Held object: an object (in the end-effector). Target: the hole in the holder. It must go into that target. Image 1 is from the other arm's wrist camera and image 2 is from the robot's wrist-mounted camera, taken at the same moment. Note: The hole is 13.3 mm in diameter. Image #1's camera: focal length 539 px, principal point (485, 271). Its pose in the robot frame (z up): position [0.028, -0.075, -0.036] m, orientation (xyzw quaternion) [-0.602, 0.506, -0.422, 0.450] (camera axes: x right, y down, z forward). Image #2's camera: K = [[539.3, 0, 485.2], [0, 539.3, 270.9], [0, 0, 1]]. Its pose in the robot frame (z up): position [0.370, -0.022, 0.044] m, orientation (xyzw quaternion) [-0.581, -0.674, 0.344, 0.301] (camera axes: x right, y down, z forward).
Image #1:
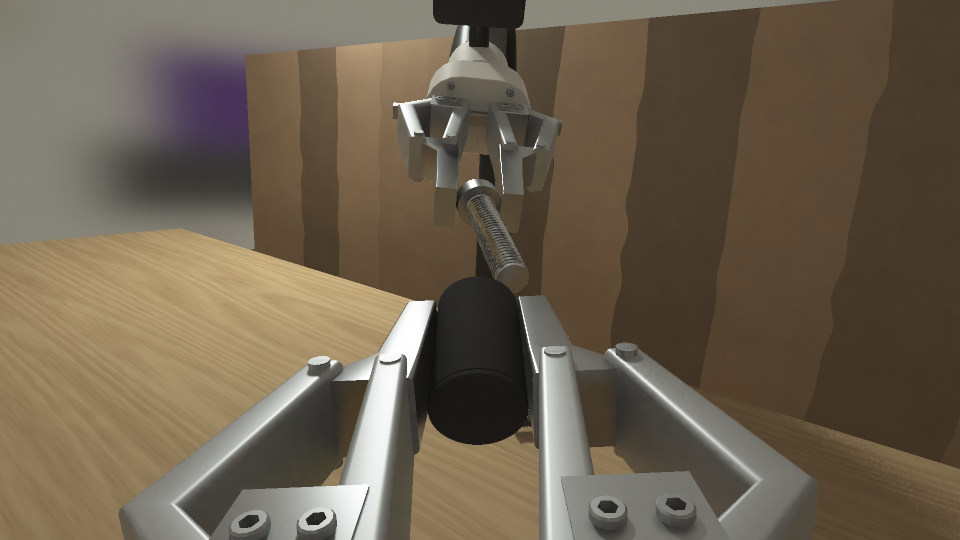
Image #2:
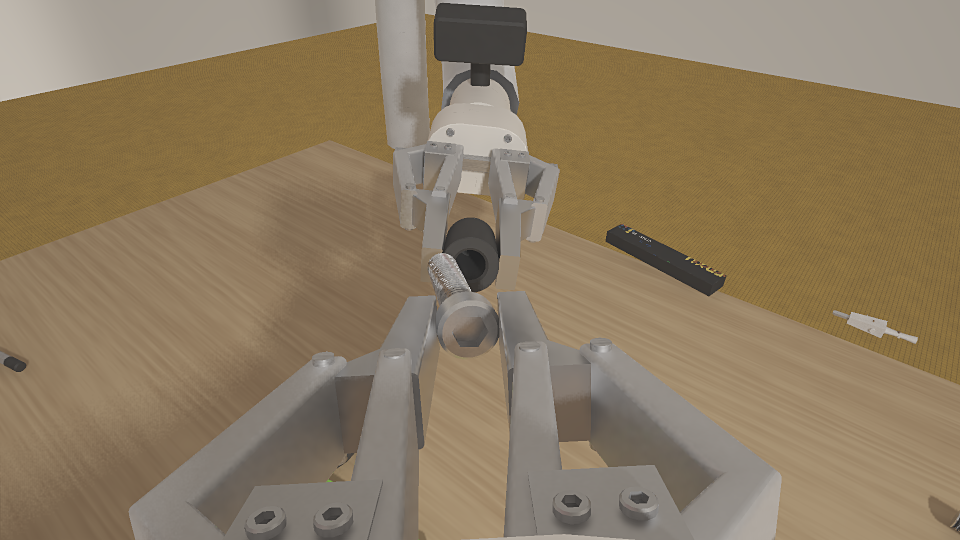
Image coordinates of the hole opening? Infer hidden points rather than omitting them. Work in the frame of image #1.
(477, 309)
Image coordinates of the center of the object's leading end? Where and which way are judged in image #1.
(512, 279)
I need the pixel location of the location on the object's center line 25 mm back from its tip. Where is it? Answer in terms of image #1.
(496, 242)
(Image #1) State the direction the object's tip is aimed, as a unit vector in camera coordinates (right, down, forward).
[0.20, 0.52, -0.83]
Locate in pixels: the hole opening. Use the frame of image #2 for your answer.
(470, 265)
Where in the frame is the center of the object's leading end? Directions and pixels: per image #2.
(441, 266)
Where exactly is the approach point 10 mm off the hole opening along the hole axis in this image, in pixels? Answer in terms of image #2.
(469, 272)
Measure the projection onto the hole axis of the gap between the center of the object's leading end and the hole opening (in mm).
12.6
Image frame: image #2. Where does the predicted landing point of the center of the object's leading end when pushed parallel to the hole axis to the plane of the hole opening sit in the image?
(443, 258)
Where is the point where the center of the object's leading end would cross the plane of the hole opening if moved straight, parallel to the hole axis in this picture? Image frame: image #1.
(514, 301)
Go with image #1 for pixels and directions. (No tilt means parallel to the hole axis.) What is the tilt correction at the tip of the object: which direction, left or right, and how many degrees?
Left, 11°
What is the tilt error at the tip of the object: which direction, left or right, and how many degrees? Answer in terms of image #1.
Right, 11°
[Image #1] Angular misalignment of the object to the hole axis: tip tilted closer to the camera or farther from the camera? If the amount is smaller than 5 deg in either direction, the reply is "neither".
neither
